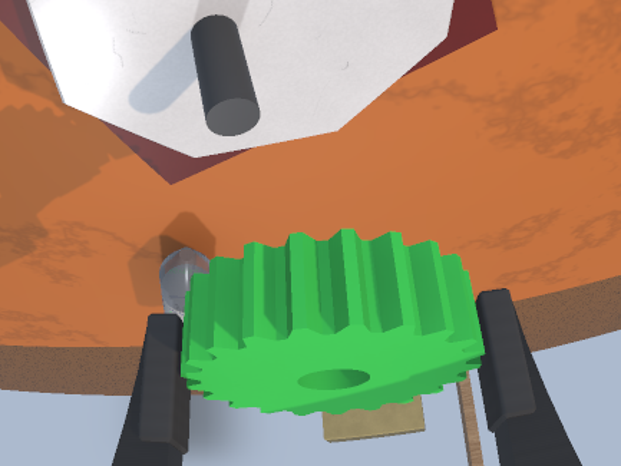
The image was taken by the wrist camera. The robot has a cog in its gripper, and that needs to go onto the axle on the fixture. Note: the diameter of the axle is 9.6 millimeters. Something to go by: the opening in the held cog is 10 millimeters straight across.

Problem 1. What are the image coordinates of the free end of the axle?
x=233, y=118
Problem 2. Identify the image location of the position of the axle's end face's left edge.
x=206, y=124
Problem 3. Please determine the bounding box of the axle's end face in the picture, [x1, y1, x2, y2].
[206, 98, 260, 136]
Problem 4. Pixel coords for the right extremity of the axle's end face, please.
x=260, y=111
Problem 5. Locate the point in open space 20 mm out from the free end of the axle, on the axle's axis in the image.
x=256, y=213
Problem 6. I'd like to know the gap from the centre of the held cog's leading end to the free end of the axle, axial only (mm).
34.6
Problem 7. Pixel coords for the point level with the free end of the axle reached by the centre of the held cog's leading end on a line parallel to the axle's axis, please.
x=276, y=129
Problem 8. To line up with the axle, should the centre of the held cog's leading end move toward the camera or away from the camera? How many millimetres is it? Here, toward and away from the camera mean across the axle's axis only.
5.9 mm toward
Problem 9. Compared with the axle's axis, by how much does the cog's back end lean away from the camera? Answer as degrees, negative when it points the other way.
-1.5
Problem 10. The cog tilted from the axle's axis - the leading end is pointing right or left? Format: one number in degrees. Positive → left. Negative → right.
-11.9
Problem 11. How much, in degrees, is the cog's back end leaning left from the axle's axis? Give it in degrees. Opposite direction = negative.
11.9
